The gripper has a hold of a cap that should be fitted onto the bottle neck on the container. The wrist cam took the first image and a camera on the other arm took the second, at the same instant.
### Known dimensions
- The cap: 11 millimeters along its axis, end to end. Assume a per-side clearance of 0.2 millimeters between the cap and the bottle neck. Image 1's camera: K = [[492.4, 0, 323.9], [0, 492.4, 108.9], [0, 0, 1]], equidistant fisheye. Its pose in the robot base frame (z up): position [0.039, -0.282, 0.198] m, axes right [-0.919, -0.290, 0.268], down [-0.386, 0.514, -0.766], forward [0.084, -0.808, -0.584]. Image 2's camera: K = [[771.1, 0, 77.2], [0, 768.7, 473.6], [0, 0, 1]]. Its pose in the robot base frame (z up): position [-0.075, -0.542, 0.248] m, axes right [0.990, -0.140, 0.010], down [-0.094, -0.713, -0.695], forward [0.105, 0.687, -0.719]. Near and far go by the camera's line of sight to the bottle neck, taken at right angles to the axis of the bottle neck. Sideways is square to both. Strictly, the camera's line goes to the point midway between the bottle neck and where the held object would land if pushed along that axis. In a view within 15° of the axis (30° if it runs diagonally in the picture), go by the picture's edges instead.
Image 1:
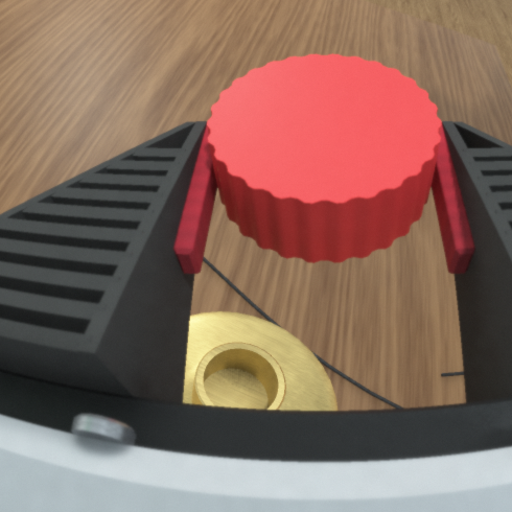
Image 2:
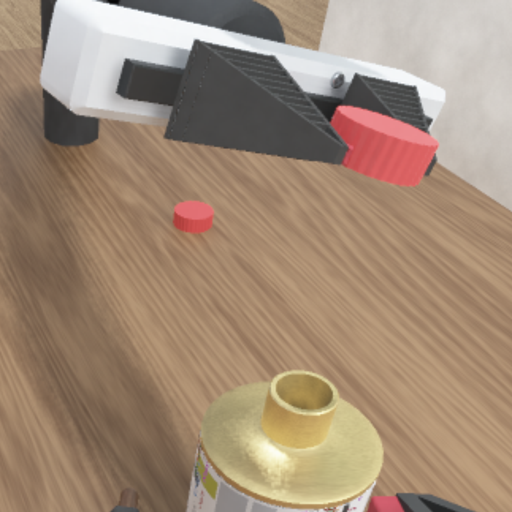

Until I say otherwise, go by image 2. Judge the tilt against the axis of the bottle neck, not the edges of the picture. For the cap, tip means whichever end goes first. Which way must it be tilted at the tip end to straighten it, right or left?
right
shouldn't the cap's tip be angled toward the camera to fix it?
no
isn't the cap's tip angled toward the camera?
yes
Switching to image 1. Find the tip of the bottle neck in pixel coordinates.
[241, 381]
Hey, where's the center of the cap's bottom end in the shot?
[324, 176]
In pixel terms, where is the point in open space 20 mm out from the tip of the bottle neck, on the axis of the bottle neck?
[251, 355]
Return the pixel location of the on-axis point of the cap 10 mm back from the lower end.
[324, 122]
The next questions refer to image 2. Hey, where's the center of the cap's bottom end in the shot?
[368, 164]
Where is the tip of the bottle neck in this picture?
[304, 391]
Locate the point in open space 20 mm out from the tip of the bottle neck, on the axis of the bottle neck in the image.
[316, 347]
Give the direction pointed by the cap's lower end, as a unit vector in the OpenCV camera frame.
[-0.25, 0.75, 0.61]
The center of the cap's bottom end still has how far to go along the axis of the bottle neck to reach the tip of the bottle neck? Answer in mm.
86 mm
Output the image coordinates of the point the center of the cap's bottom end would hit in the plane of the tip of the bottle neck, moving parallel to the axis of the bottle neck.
[304, 390]
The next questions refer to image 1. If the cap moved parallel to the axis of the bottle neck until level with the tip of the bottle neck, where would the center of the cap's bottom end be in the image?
[240, 382]
